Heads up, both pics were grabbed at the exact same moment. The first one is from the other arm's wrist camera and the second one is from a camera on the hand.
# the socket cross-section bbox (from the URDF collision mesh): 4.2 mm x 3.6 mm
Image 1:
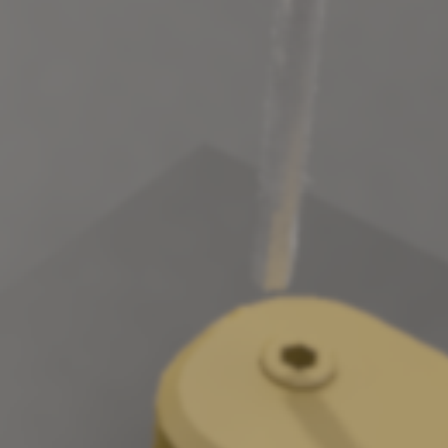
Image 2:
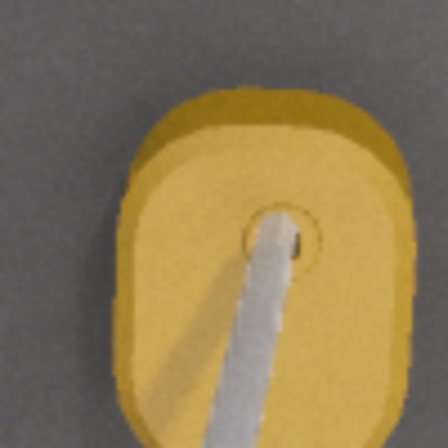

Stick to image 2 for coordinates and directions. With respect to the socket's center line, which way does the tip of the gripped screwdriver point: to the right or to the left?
right
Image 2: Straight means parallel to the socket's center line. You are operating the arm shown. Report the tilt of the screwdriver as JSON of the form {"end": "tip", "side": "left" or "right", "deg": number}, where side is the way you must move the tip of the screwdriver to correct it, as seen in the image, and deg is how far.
{"end": "tip", "side": "left", "deg": 3}
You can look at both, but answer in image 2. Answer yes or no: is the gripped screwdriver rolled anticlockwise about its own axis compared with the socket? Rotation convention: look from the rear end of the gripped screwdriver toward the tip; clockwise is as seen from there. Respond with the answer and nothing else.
no
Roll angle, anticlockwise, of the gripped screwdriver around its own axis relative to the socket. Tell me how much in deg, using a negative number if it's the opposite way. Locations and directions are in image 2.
-15
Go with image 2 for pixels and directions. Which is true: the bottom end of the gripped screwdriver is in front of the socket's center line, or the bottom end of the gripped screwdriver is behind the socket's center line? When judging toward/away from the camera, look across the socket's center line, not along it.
in front
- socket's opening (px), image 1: [299, 356]
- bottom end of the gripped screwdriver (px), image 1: [271, 279]
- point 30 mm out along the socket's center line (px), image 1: [340, 102]
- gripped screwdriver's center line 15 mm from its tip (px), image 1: [284, 156]
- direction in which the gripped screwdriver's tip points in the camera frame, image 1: [-0.05, 0.66, 0.75]
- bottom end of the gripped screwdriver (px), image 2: [277, 230]
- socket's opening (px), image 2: [282, 245]
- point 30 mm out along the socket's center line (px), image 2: [275, 356]
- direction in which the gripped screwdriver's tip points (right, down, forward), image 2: [0.09, -0.41, 0.91]
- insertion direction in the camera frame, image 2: [0.05, -0.41, 0.91]
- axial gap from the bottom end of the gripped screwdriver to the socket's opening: 7.8 mm
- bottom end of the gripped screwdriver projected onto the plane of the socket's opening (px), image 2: [279, 205]
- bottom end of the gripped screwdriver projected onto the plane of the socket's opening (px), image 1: [262, 340]
